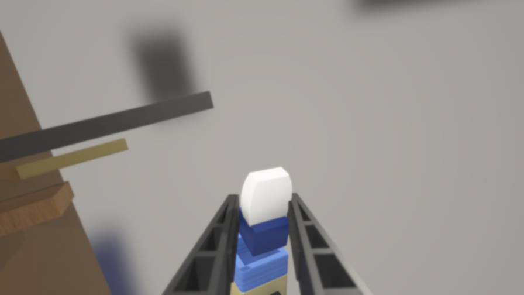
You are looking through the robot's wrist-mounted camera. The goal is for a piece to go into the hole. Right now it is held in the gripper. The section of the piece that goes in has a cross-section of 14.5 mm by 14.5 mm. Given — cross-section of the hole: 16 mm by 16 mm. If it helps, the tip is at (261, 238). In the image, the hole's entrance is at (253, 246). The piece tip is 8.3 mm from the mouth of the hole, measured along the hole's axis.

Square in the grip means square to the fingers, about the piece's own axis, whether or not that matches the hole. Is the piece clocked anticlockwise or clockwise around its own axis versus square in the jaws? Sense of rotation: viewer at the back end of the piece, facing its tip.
Anticlockwise
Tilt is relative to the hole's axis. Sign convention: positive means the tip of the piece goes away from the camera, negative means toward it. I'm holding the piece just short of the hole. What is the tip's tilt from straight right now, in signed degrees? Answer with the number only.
7
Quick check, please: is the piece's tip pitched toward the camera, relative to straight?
No
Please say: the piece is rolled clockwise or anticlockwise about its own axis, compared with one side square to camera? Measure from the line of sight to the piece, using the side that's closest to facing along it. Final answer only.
Anticlockwise
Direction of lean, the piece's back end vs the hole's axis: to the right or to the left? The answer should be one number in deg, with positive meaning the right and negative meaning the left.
5
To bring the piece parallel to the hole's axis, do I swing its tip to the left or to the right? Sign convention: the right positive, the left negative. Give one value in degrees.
5
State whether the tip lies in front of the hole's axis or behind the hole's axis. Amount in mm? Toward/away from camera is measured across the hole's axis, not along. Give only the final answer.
5.7 mm in front
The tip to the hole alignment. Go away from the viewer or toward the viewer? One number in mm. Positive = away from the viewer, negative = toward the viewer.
5.7
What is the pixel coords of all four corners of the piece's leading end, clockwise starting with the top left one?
(238, 231), (268, 222), (285, 246), (253, 257)
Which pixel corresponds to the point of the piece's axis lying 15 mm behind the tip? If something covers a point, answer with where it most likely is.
(265, 208)
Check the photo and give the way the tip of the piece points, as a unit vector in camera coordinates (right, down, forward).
[-0.09, 0.89, 0.45]
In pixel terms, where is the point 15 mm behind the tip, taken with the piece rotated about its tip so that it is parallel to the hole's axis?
(261, 205)
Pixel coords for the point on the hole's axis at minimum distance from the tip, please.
(253, 229)
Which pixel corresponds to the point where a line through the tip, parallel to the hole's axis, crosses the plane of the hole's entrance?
(261, 255)
